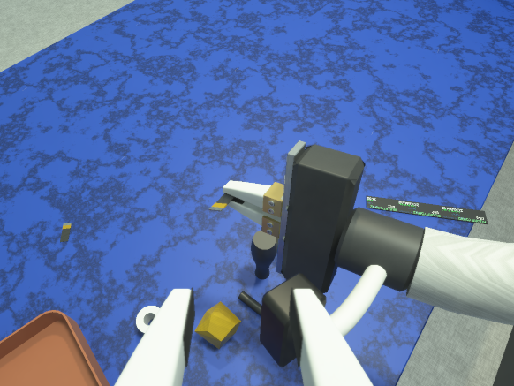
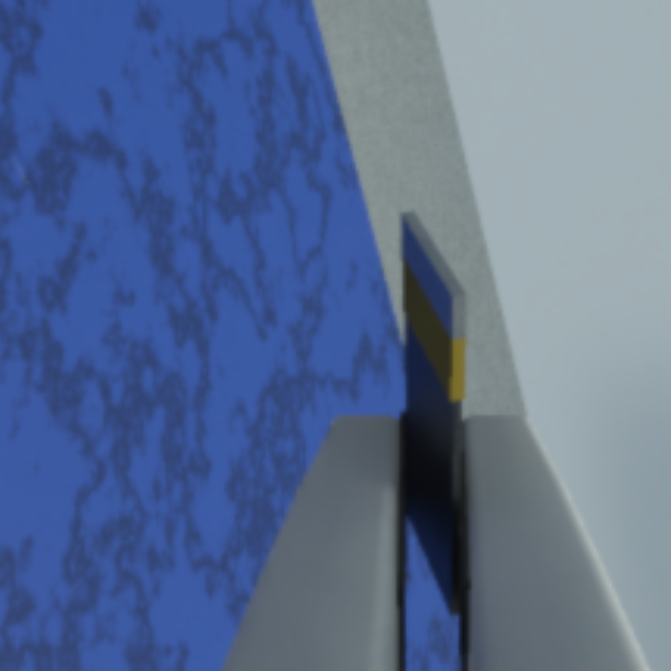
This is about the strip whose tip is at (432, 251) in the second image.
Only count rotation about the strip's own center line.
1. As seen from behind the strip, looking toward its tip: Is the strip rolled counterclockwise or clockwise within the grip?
Clockwise
